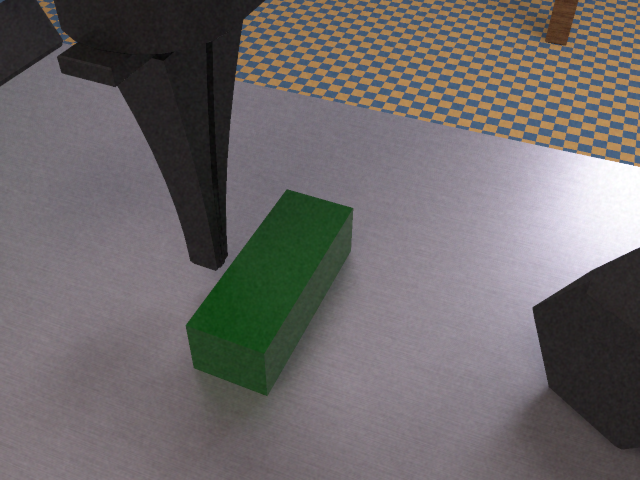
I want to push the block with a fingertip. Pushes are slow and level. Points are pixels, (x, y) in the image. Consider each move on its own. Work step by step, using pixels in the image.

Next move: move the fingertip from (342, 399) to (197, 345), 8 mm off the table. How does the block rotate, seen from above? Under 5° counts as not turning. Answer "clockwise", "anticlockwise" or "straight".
Center of mass: (277, 283)
Looking along the push, its line passes 39 mm left of the center of mass.
Pushing on the left turns it clockwise.
Answer: clockwise

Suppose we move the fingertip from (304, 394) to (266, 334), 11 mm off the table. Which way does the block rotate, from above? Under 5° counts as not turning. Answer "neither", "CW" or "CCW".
Center of mass: (277, 283)
Looking along the push, its line passes 15 mm left of the center of mass.
Pushing on the left turns it clockwise.
Answer: CW

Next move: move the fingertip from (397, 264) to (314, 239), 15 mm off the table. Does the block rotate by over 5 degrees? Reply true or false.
Center of mass: (277, 283)
Looking along the push, its line passes 30 mm right of the center of mass.
Pushing on the right turns it counterclockwise.
Answer: true
